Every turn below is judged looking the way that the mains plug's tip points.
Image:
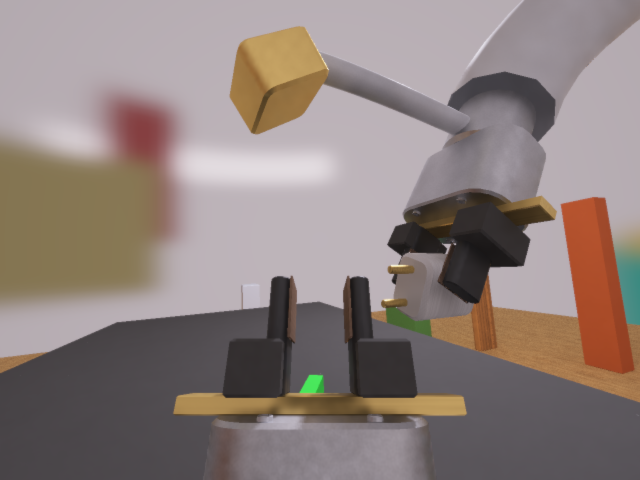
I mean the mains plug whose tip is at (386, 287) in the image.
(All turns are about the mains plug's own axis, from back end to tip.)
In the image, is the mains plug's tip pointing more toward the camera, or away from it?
toward
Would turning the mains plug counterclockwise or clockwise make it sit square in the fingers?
clockwise
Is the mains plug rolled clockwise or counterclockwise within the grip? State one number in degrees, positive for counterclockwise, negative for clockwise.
20
